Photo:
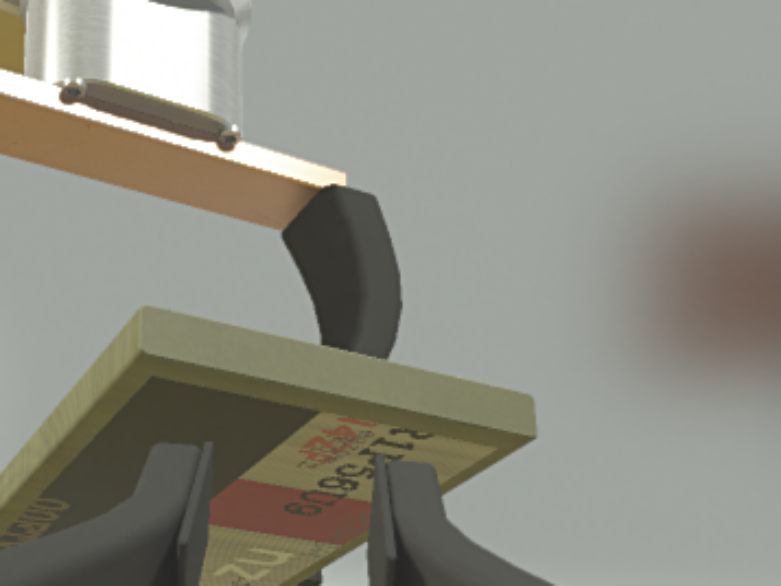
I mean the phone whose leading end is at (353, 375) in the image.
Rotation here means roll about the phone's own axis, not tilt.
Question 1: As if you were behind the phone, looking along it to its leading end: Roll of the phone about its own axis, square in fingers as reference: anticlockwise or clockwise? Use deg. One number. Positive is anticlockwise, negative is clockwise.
0
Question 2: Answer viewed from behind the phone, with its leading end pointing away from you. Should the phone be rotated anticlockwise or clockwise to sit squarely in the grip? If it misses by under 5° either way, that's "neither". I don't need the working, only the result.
neither
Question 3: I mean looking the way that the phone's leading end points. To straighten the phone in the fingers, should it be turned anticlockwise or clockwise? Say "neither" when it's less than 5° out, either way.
neither
